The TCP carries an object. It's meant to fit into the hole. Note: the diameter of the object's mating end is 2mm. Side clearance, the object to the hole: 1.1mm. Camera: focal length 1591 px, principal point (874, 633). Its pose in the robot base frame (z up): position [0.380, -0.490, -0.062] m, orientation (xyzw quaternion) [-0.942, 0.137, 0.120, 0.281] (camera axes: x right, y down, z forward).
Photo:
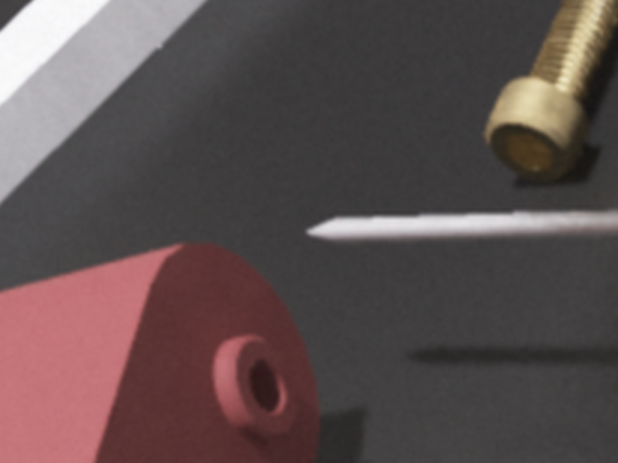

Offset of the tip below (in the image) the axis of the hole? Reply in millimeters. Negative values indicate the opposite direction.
-12

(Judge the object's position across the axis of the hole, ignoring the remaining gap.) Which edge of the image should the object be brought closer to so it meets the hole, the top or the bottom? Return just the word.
bottom

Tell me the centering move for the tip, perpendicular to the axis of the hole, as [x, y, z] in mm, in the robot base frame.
[-3.4, -16.8, -0.9]

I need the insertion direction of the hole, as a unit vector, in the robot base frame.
[-0.98, 0.20, 0.00]

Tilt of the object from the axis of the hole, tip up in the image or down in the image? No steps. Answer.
up

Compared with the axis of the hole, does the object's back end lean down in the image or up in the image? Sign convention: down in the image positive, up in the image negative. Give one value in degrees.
10.2

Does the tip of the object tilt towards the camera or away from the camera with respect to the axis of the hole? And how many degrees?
11.3 degrees away

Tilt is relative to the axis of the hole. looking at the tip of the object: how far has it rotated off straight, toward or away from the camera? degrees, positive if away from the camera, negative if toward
+11.3°

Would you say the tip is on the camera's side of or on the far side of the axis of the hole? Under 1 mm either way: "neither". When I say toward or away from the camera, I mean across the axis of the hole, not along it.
far side

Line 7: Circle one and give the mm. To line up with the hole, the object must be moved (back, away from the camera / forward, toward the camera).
Forward, toward the camera, 12 mm

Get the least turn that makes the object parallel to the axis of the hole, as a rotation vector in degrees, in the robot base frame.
[0, 0, 15]

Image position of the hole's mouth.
(267, 387)

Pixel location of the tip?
(310, 232)

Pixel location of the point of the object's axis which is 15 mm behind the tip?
(446, 228)

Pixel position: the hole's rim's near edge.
(253, 391)

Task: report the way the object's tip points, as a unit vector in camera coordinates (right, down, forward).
[-0.92, -0.07, 0.38]

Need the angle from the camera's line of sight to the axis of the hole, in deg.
56.6

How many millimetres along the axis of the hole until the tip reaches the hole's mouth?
1 mm

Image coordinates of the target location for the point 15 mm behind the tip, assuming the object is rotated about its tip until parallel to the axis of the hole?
(456, 194)

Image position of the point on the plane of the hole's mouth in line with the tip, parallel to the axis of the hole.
(298, 235)

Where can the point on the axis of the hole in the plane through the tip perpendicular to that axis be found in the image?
(279, 384)
